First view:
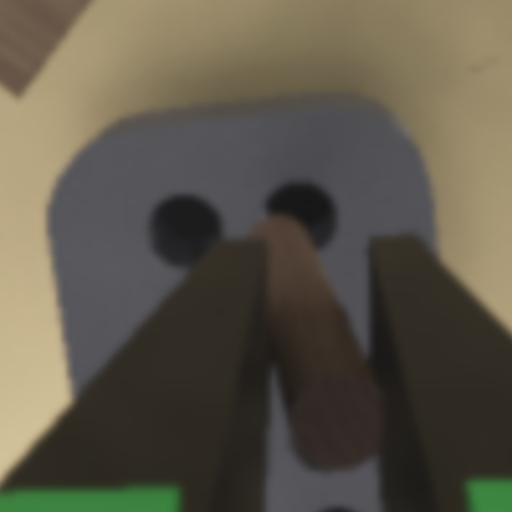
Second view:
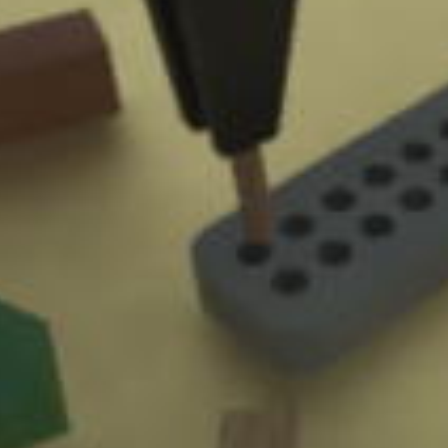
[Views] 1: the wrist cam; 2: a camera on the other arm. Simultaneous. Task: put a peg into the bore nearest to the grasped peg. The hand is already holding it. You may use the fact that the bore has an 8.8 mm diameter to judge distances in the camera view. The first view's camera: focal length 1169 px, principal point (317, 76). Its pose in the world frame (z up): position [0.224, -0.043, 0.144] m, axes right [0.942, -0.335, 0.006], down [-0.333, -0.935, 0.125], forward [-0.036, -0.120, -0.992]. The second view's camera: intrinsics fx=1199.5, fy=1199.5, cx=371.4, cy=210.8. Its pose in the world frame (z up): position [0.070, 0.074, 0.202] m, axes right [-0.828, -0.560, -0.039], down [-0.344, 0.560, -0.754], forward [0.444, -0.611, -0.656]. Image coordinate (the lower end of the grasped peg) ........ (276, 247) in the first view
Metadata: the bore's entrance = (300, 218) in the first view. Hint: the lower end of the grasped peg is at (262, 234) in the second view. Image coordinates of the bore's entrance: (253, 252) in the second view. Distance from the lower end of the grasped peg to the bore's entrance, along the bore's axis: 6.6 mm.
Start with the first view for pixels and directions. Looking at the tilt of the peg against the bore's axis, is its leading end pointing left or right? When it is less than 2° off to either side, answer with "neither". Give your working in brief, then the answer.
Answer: Leading end at (276, 247)
30 mm back along its center line: (311, 342)
If it were straight, that would be at (266, 345)
The difference has a component of 44.5 px right
At about 12.06 px/mm, that's 44.5 / 12.06 = 3.7 mm
Its back end leans asin(3.7 / 30) = 7° that way, so its leading end points left
Final answer: Left

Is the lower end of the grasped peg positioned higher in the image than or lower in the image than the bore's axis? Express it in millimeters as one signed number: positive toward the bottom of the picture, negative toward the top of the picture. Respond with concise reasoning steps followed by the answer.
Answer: Leading end at (276, 247), bore at (300, 218)
Gap along the axis ≈ 6.6 mm
Pushed straight in, it lands at (278, 232)
Its miss has a component of 13.5 px toward the bottom of the picture
Scale that way ≈ 8.58 px/mm
Offset = 13.5 / 8.58 = 1.6 mm
Final answer: 1.6

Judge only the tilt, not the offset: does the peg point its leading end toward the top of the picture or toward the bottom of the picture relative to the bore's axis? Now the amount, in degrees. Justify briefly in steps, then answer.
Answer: Leading end at (276, 247)
30 mm back along its center line: (311, 342)
If it were straight, that would be at (266, 345)
The difference has a component of 2.7 px toward the top of the picture
At about 11.62 px/mm, that's 2.7 / 11.62 = 0.2 mm
Its back end leans asin(0.2 / 30) = 0° that way
Final answer: 0°
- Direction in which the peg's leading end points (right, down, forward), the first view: [-0.13, -0.12, 0.98]
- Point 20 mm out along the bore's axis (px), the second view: (244, 186)
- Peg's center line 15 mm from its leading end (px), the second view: (250, 179)
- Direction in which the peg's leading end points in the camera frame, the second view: [0.12, 0.81, 0.58]
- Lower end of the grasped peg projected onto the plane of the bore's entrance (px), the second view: (265, 255)

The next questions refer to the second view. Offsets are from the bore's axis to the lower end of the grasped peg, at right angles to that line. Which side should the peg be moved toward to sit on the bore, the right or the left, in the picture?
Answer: left
